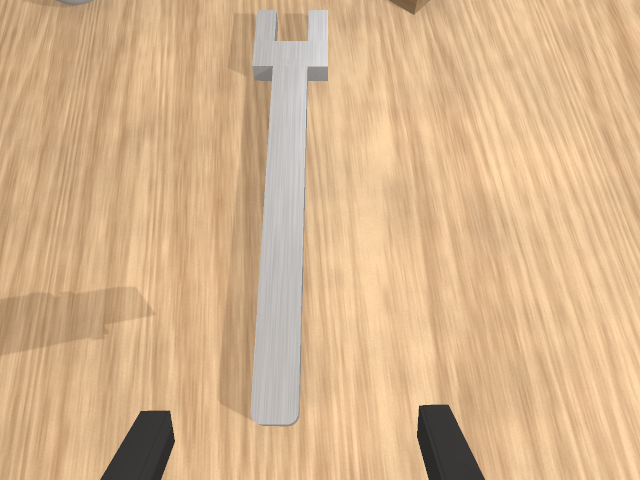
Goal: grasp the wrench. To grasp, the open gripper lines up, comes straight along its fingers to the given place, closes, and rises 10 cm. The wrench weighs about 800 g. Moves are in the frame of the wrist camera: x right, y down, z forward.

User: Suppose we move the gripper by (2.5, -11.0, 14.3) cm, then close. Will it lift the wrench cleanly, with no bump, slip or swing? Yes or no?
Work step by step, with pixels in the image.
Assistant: Open fingertips: (284, 159) and (410, 156)
Their height above the table: 1.0 cm
Way in: a finger hits the wrench at (280, 172).
Answer: No
